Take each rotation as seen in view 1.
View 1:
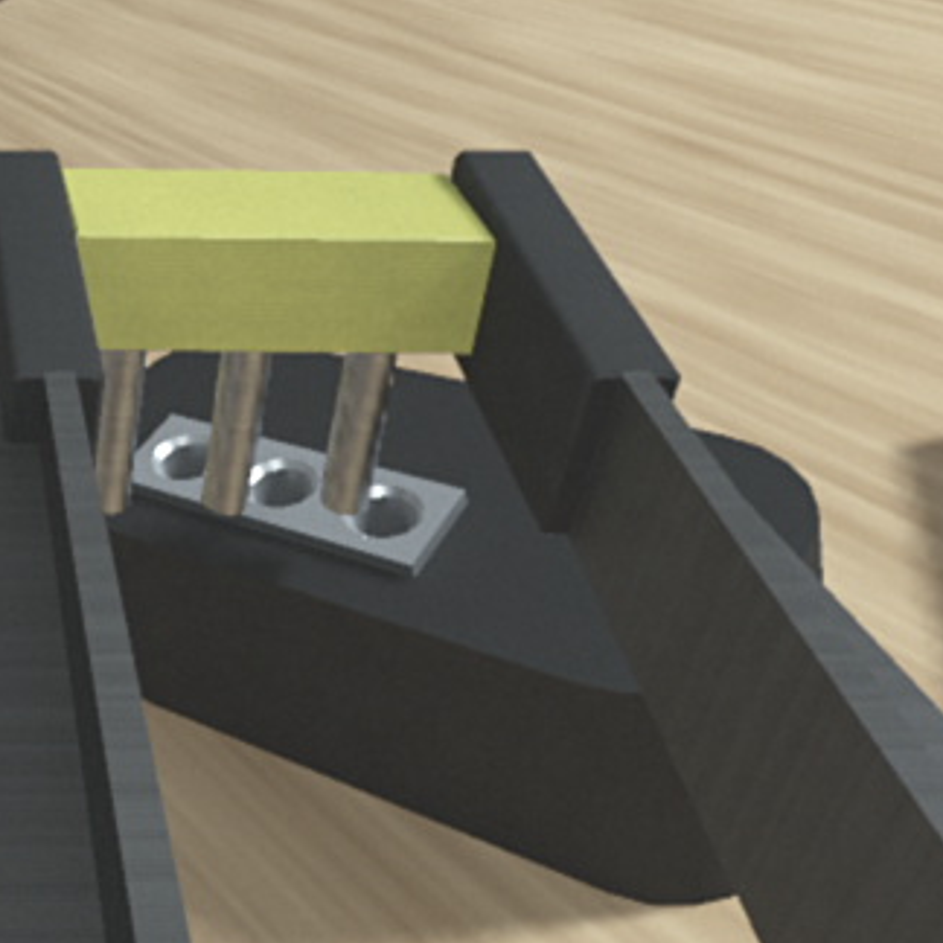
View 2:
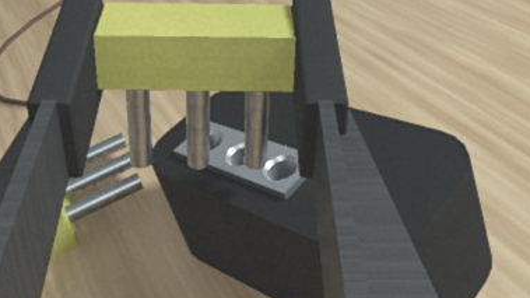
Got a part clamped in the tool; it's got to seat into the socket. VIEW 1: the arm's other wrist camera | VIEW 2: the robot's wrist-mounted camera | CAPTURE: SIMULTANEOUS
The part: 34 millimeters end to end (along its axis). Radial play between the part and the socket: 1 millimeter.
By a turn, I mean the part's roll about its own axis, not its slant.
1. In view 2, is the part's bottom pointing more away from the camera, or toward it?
Away

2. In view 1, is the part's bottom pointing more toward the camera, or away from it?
Away

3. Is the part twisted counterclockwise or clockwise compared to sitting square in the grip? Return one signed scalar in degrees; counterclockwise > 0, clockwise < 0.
0

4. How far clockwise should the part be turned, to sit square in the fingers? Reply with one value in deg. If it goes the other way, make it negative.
0
